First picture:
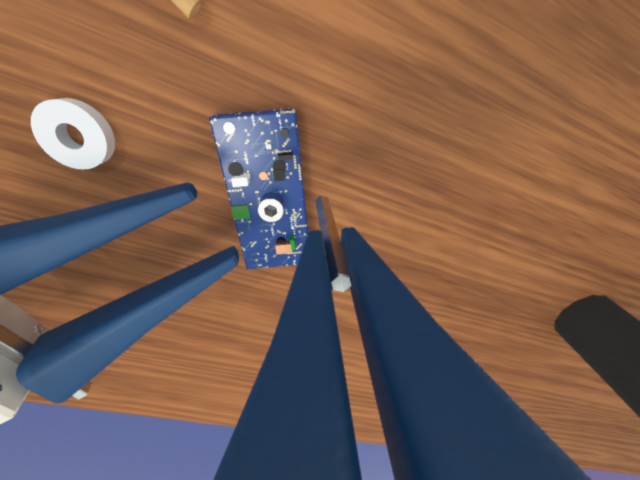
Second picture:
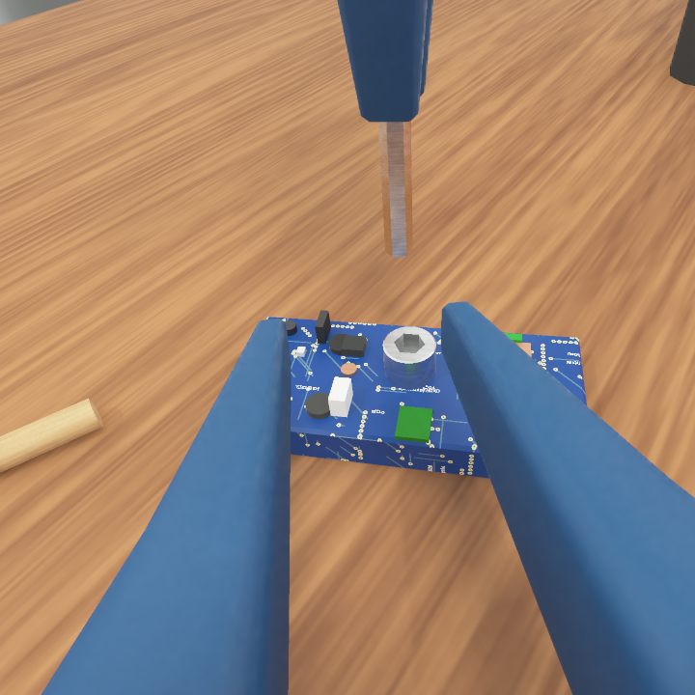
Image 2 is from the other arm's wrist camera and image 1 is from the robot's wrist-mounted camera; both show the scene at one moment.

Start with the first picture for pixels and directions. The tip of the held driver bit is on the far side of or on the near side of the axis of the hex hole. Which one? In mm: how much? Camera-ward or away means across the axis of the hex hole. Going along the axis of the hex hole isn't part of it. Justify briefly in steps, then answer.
The first picture: leading end at (322, 201), hex hole at (270, 210)
The second picture: leading end at (399, 251), hex hole at (409, 343)
Let g be the gap along the axis, d the offset away from the first picture's camera, and s the offset to the right in the first picture
s ≈ 28.2 mm
In the first picture it looks -10.0 mm out along the axis: 0.42 g + 0.89 d - 0.18 s = -10.0
In the second picture it looks 27.4 mm out along the axis: 0.72 g - 0.18 d + 0.67 s = 27.4
Solving: g = 9.3 mm, d = -9.9 mm
So: Near side, 9.9 mm
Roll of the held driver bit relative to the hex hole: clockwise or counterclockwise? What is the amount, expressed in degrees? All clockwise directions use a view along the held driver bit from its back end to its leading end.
Counterclockwise, 10°
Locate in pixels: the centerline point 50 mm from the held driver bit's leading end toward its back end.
(333, 252)
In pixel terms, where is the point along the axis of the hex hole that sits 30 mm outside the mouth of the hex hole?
(265, 236)
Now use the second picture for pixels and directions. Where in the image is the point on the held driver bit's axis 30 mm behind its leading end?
(395, 154)
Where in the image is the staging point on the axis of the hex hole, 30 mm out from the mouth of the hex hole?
(406, 250)
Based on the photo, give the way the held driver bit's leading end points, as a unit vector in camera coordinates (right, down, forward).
[0.09, 0.73, 0.68]
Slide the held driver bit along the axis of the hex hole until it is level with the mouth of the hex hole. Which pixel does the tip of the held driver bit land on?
(400, 276)
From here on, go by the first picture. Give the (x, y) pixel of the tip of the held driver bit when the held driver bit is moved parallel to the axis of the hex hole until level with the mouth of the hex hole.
(321, 195)
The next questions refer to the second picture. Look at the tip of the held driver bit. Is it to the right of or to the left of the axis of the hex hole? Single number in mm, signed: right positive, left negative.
-2.1
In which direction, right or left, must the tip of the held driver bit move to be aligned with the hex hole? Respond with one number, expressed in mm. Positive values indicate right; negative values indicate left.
2.1
